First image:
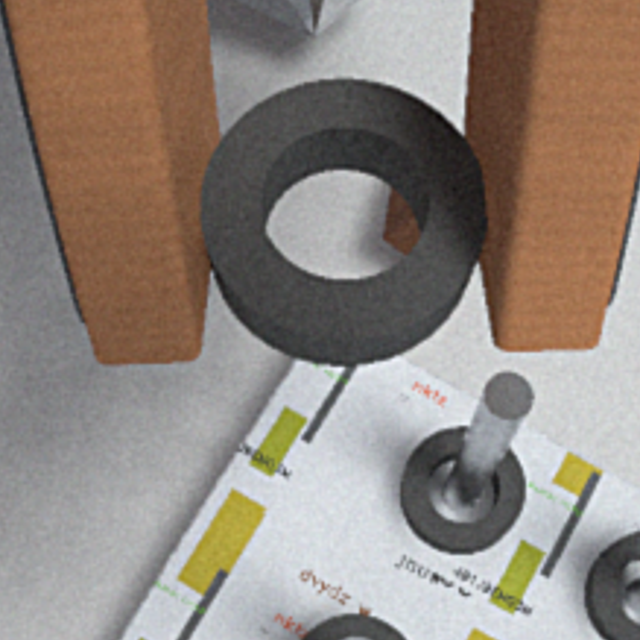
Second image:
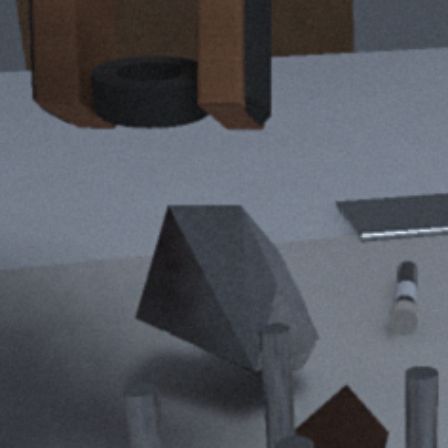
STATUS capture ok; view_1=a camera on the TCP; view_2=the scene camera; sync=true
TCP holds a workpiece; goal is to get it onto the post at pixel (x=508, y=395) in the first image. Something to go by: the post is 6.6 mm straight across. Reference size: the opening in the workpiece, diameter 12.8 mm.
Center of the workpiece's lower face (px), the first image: [342, 239]
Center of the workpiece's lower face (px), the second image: [154, 111]
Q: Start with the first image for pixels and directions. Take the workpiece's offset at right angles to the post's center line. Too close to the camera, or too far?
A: Too close.
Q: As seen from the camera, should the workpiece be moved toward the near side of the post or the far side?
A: far
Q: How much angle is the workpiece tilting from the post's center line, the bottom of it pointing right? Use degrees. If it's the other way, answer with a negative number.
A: -3
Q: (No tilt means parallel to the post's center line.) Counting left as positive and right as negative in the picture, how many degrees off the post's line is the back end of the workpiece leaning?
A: -3°
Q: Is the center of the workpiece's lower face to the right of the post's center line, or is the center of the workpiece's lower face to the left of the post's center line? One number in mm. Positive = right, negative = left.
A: -20
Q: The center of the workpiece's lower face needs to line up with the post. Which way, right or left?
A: Right
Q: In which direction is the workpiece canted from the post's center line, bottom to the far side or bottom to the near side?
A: Far side
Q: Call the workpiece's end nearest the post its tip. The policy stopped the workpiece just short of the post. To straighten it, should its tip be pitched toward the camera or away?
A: Its tip should be pitched toward the camera.
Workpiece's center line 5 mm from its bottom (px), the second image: [151, 84]
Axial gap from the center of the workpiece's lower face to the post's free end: 44 mm
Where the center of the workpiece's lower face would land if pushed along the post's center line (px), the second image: [177, 326]
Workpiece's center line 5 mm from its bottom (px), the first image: [344, 213]
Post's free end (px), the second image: [274, 328]
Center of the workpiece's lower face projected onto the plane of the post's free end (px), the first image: [344, 404]
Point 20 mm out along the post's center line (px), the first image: [537, 336]
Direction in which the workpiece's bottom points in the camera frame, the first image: [-0.09, 0.28, 0.96]
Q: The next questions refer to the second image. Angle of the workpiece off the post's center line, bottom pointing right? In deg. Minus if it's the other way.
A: -1
